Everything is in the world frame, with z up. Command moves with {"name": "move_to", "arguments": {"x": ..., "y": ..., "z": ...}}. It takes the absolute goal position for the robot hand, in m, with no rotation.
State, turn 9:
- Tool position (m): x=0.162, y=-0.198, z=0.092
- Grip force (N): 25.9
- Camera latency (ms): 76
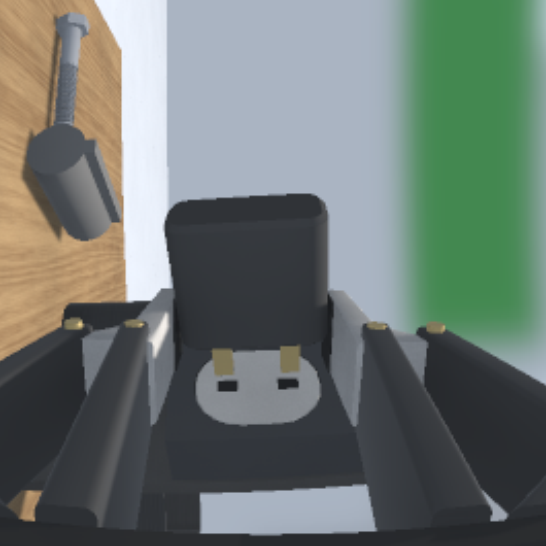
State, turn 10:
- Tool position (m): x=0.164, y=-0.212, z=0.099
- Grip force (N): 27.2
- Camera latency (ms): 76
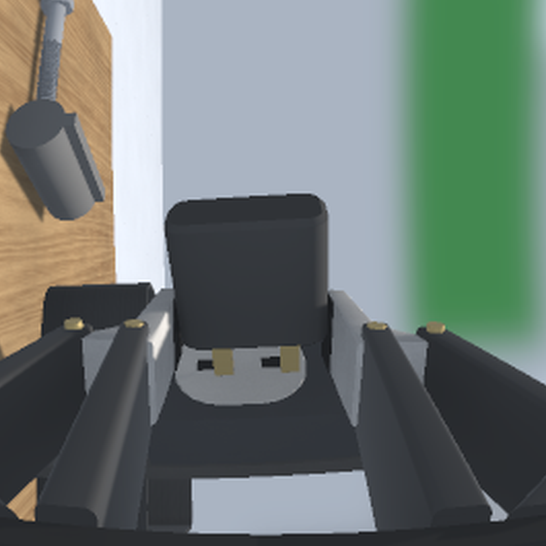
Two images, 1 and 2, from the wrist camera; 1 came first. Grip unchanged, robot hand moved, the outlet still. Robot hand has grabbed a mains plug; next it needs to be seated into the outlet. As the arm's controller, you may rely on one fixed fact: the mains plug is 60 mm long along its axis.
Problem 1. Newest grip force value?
27.2 N
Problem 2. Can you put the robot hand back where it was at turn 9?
{"name": "move_to", "arguments": {"x": 0.162, "y": -0.198, "z": 0.092}}
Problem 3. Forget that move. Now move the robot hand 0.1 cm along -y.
{"name": "move_to", "arguments": {"x": 0.164, "y": -0.213, "z": 0.099}}
